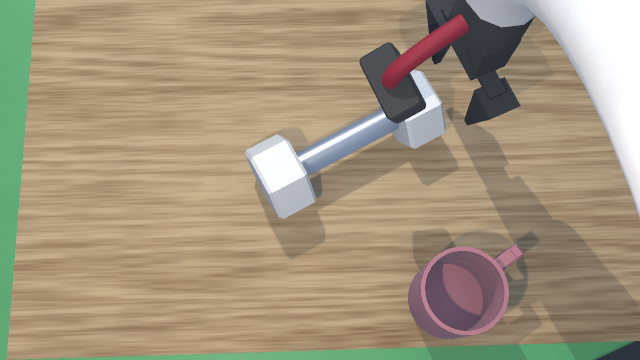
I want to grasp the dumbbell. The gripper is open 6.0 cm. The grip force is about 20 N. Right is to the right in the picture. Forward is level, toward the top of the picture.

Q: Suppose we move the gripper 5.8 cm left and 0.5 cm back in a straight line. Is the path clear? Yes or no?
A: No
